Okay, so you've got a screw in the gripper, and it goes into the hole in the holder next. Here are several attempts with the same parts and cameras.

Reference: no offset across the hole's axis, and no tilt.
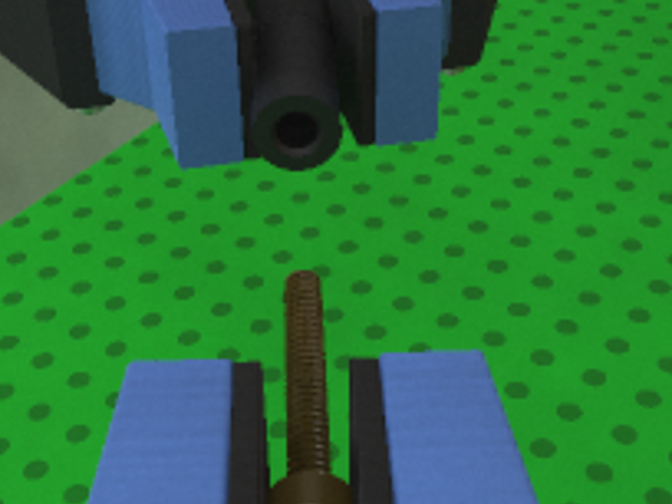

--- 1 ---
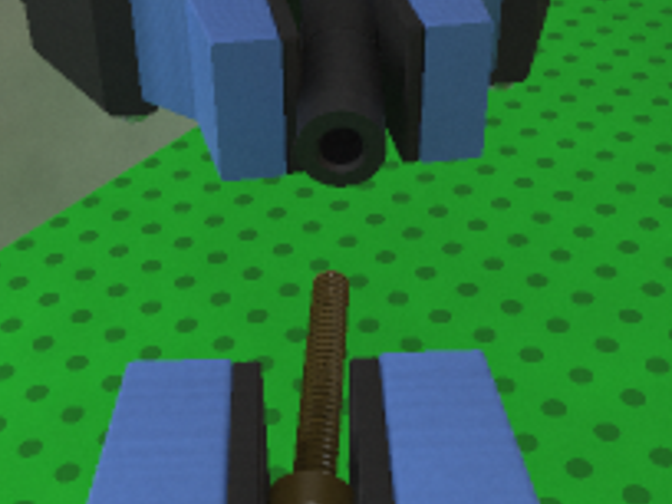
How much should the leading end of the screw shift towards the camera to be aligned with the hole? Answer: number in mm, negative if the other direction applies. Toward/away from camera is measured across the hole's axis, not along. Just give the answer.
-0.2
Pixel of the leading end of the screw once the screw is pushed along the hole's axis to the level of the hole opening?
(330, 148)
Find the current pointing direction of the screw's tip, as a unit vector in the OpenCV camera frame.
[0.07, -0.65, 0.76]

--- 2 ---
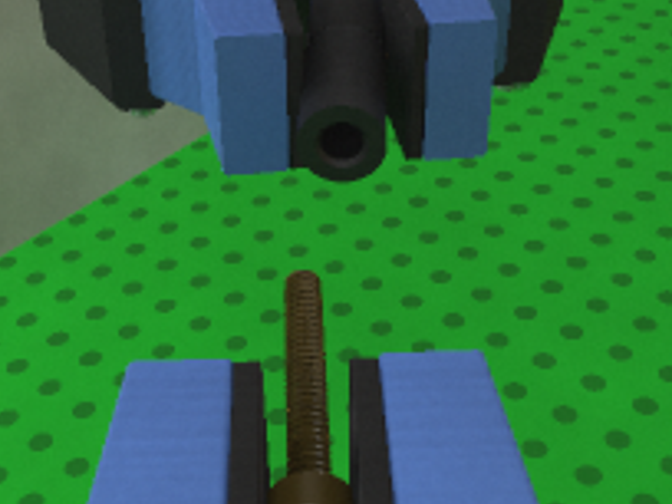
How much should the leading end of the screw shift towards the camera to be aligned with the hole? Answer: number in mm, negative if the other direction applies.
+0.2
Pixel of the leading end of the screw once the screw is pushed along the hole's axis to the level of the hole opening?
(313, 145)
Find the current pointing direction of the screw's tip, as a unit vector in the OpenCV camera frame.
[-0.03, -0.66, 0.76]

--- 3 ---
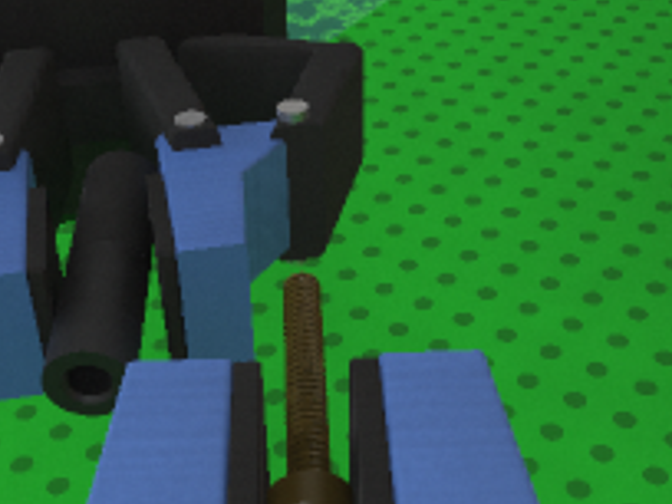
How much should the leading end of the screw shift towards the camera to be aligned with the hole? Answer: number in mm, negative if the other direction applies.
-22.9
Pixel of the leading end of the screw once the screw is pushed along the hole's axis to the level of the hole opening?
(300, 254)
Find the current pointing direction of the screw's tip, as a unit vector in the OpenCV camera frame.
[-0.03, -0.64, 0.77]

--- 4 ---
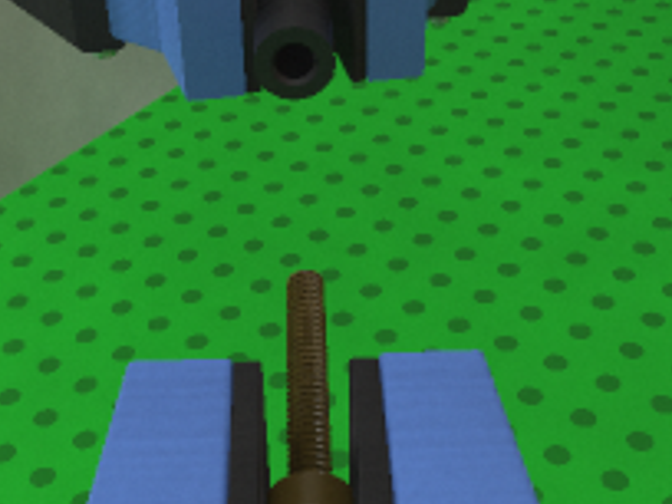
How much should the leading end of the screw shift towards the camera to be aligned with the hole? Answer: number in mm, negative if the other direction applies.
+0.2
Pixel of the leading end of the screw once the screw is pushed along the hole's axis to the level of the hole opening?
(297, 65)
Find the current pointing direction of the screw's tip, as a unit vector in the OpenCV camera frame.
[-0.02, -0.66, 0.75]

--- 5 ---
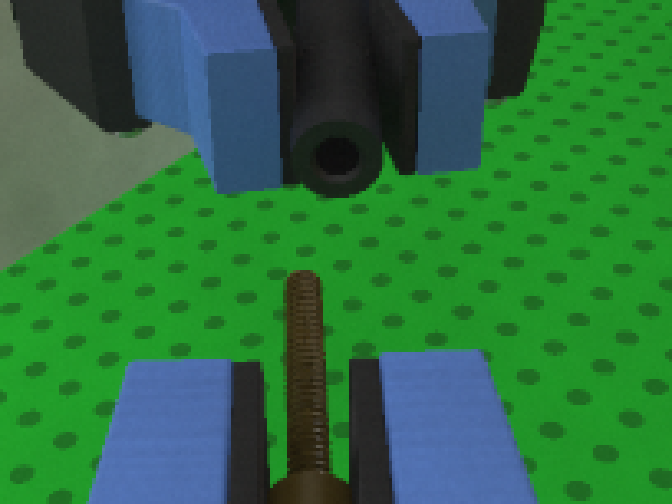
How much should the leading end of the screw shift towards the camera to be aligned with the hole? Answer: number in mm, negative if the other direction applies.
+0.2
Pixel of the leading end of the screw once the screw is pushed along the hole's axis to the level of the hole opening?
(304, 161)
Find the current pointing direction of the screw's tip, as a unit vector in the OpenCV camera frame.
[-0.03, -0.66, 0.76]

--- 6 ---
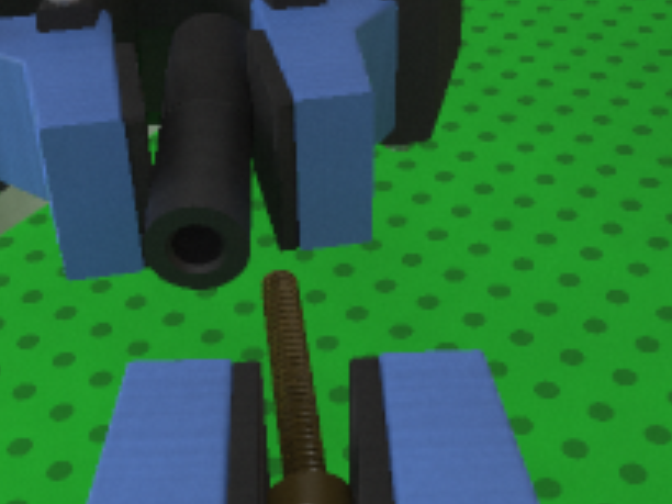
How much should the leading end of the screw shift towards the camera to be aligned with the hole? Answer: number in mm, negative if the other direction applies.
+2.2
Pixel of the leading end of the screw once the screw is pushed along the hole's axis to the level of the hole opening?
(279, 268)
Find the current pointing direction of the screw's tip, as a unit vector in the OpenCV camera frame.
[-0.11, -0.65, 0.75]
